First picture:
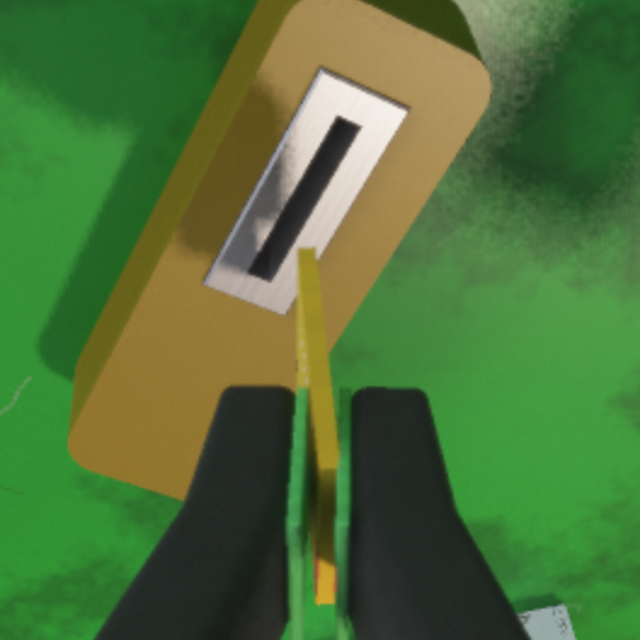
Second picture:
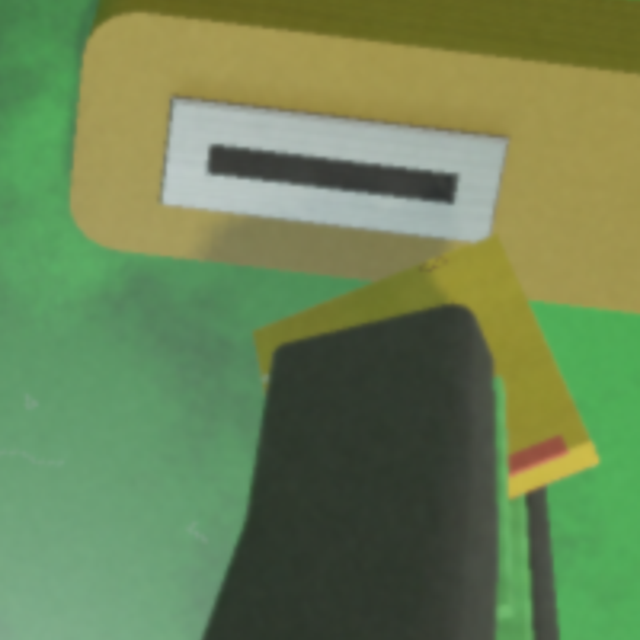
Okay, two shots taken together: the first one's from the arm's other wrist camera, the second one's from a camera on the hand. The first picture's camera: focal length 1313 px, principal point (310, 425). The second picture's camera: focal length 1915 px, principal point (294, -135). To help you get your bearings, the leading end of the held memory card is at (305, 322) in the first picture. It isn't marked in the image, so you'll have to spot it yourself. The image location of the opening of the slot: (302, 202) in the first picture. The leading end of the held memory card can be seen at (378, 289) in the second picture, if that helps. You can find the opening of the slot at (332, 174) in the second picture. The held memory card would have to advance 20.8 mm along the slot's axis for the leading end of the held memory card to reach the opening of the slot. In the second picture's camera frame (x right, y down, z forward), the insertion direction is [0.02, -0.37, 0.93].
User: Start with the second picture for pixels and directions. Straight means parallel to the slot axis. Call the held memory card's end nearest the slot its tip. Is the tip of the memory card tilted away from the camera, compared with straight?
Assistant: Yes
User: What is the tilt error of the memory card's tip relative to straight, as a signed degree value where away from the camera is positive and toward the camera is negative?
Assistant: +3°
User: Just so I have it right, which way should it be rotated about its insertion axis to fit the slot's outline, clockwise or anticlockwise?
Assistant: Clockwise
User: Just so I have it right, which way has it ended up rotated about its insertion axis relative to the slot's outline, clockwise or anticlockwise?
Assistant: Anticlockwise
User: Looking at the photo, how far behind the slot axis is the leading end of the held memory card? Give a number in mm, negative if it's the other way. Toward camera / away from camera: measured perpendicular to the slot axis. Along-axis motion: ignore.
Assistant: 0
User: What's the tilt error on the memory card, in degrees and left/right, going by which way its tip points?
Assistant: 9° left
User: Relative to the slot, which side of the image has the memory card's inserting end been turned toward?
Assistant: Left
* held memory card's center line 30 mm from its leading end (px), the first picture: (325, 525)
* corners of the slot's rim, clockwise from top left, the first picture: (336, 114), (363, 126), (271, 283), (246, 273)
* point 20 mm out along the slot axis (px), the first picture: (314, 288)
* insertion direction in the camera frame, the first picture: [-0.07, -0.64, 0.77]
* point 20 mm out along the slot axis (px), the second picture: (331, 288)
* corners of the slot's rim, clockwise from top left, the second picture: (209, 143), (460, 173), (454, 204), (205, 174)
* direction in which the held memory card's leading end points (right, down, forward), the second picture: [-0.13, -0.32, 0.94]
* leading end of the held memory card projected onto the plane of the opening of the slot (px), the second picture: (374, 170)
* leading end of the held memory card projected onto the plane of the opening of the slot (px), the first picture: (294, 230)
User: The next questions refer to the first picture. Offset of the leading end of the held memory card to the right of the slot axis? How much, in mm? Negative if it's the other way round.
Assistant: -2
